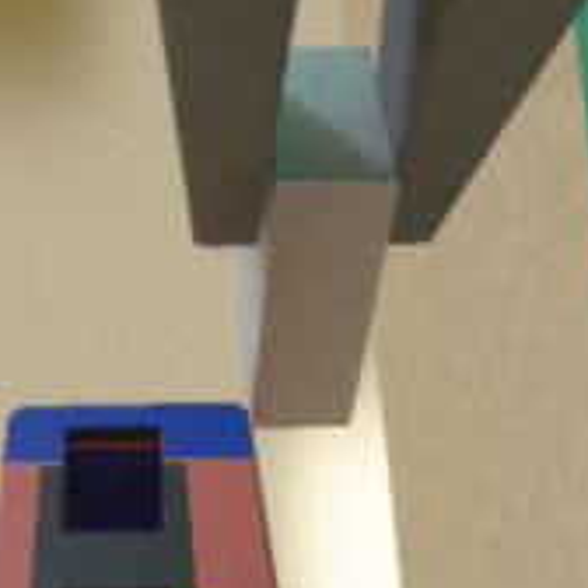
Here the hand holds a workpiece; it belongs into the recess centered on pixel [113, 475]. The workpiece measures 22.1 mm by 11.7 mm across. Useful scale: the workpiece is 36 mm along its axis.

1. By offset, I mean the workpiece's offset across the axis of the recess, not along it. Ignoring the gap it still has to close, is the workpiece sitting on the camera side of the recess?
No
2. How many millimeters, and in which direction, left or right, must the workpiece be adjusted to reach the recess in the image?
21.4 mm, left
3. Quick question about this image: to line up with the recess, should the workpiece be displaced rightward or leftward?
It should be displaced leftward.
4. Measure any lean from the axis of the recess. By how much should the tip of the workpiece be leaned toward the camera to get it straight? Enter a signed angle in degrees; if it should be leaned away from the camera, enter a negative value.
17°
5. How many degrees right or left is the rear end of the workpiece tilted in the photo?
2° right.
